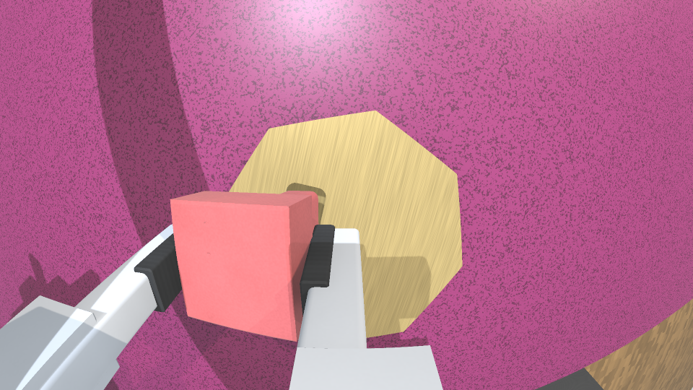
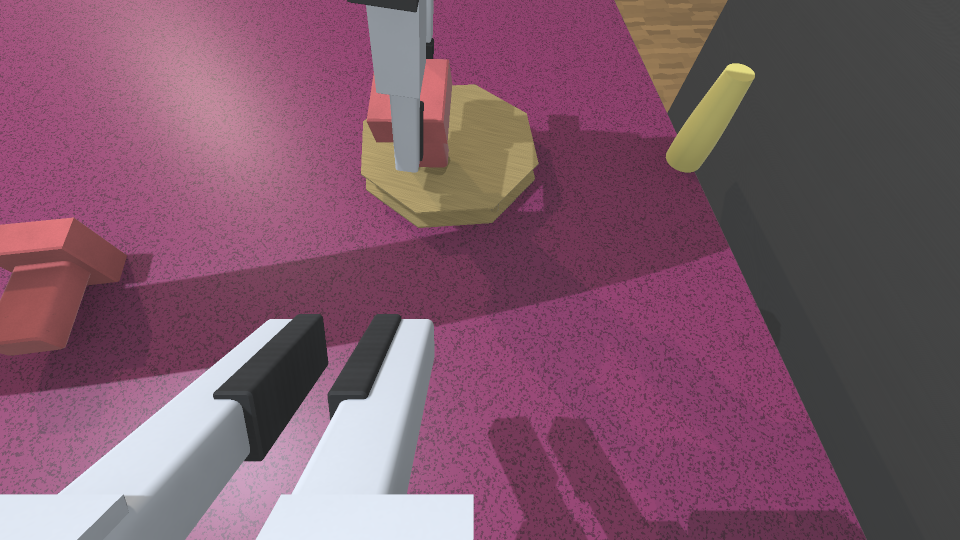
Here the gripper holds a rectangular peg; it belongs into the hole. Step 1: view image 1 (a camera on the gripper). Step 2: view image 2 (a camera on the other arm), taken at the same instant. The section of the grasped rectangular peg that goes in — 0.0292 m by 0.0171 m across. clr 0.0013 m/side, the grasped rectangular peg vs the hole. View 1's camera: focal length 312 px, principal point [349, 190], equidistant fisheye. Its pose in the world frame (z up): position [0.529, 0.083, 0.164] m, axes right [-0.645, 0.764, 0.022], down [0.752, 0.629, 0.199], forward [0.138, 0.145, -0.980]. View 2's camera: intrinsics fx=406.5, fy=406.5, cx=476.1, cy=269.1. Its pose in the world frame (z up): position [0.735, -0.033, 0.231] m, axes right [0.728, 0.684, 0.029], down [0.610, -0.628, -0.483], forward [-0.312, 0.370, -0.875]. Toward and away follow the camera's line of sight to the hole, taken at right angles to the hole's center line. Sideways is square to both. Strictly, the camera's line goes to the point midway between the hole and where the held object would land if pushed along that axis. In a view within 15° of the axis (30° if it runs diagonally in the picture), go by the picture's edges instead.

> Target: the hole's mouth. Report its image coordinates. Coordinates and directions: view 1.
[301, 216]
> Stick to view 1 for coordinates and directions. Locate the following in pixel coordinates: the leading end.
[302, 220]
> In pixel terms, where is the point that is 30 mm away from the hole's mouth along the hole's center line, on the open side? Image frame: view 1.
[291, 237]
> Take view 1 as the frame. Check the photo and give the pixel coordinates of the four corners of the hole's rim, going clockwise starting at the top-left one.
[288, 180], [327, 190], [314, 250], [276, 241]
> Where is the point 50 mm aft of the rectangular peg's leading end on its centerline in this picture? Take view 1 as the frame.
[252, 254]
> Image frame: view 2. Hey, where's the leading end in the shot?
[427, 157]
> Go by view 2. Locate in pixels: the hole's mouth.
[426, 161]
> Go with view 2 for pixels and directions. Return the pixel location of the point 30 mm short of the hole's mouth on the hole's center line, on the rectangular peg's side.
[422, 127]
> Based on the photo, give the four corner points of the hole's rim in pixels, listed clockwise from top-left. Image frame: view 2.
[410, 146], [452, 156], [443, 176], [399, 166]
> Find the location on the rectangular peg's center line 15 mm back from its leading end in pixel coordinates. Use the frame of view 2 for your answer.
[424, 144]
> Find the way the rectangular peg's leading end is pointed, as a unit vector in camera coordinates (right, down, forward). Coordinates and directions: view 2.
[0.04, 0.29, 0.96]
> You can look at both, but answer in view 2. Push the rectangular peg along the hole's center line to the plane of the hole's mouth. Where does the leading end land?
[427, 160]
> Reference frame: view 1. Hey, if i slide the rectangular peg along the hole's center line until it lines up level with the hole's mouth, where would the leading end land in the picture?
[303, 218]
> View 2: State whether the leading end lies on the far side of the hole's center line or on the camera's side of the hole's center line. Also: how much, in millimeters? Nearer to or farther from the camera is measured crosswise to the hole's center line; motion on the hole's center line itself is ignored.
Far side, 1 mm
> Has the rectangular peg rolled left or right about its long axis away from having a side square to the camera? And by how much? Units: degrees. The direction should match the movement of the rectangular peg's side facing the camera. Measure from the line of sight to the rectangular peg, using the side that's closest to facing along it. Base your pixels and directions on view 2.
Left, 19°
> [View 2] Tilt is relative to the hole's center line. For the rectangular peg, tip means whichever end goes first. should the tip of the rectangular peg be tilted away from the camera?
no
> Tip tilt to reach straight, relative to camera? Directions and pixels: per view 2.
12° toward the camera.
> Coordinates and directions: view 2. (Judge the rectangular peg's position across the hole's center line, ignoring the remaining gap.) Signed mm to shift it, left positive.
1 mm
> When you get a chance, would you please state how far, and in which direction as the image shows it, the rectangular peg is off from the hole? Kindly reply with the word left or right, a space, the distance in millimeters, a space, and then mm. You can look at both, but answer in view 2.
right 1 mm
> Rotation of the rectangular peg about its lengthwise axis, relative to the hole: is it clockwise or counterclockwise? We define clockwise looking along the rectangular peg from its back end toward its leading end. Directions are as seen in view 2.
Counterclockwise
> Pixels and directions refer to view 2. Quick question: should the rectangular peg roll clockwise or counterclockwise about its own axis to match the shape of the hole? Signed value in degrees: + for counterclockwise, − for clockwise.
-14
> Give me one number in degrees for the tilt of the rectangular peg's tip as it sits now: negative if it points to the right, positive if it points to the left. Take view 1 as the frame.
-13°
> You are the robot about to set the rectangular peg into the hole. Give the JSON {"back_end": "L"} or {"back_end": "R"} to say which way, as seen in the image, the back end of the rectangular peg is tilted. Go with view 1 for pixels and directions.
{"back_end": "L"}
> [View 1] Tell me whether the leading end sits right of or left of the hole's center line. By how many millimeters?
Right, 1 mm
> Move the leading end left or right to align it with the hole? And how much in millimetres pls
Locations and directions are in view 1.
Left, 1 mm
